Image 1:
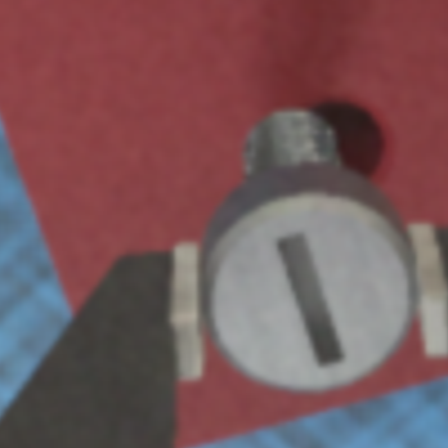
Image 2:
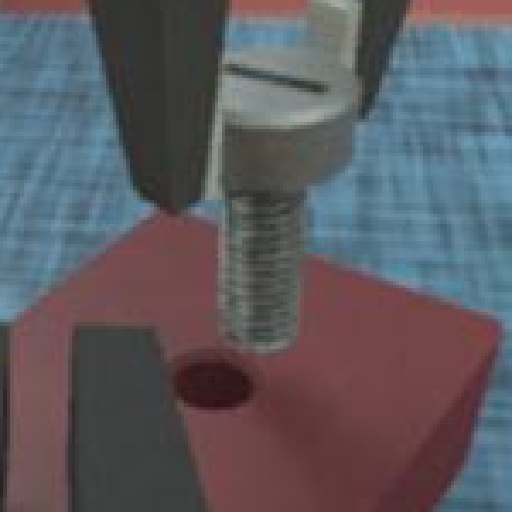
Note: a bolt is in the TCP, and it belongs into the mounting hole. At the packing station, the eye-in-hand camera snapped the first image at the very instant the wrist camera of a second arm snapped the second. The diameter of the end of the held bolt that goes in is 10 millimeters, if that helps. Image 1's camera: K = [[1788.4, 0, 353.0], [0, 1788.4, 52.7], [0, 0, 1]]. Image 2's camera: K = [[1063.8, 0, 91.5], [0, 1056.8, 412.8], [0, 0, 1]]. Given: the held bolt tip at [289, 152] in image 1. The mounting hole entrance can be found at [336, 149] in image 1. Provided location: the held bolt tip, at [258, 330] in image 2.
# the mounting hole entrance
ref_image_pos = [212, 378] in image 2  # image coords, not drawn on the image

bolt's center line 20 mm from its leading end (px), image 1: [301, 233]
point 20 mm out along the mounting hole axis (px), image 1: [347, 223]
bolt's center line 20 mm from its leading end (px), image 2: [265, 191]
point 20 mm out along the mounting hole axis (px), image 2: [219, 248]
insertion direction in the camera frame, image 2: [0.03, 0.75, 0.66]
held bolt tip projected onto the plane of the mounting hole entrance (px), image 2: [255, 371]
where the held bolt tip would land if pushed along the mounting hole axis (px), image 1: [287, 129]
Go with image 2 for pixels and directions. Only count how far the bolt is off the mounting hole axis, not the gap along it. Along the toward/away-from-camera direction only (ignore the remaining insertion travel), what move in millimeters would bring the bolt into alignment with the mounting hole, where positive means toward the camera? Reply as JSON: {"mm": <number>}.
{"mm": 2.1}
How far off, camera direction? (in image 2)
2.1 mm too far from the camera.
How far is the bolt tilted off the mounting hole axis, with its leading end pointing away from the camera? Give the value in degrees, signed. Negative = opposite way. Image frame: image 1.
-1
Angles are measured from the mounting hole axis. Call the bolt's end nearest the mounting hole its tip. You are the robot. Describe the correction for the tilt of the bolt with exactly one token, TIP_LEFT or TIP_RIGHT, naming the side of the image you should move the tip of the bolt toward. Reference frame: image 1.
TIP_RIGHT
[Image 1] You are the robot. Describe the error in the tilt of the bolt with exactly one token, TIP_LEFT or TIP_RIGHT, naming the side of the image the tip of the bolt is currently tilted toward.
TIP_LEFT
